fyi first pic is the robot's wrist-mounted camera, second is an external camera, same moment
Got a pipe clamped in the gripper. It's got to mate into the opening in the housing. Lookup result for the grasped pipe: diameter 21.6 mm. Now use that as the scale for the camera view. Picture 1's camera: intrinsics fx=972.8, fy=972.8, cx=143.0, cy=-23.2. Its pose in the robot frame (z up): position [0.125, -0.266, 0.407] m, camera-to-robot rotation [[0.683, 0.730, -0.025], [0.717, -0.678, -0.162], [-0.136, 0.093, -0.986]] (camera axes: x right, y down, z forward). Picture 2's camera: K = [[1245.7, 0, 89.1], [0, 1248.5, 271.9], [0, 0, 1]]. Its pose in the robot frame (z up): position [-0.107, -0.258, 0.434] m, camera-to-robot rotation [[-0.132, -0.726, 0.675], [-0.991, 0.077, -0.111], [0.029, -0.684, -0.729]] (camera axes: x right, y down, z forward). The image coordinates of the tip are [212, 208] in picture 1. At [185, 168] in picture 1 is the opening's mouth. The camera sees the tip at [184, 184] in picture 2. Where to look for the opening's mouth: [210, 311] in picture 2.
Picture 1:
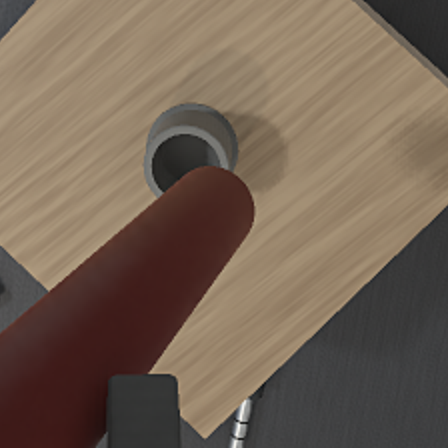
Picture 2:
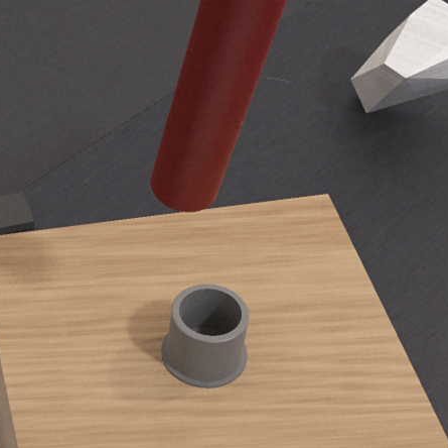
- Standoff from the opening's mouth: 58 mm
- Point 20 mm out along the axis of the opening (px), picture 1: [179, 187]
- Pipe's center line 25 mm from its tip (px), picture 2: [200, 132]
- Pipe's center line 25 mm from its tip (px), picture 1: [186, 237]
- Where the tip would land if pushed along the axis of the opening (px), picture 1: [224, 147]
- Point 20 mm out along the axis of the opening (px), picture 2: [216, 272]

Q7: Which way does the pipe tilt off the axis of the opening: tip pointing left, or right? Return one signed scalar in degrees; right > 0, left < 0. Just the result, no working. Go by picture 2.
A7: -7

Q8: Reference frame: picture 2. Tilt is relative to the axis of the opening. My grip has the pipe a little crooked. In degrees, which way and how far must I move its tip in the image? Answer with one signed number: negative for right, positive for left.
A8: -7°
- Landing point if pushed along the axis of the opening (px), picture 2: [169, 308]

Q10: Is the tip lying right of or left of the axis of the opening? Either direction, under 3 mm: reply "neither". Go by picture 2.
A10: Left

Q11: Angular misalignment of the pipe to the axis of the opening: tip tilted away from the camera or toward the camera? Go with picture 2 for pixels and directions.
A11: Away

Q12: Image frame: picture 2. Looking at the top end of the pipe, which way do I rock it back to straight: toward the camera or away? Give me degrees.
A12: Away from the camera, 7°

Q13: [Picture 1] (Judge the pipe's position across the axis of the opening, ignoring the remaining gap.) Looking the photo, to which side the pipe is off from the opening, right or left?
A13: Right

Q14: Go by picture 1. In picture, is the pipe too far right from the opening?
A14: Yes

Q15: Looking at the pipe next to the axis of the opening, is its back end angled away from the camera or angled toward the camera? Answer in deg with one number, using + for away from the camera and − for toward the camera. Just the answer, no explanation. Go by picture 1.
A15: -1
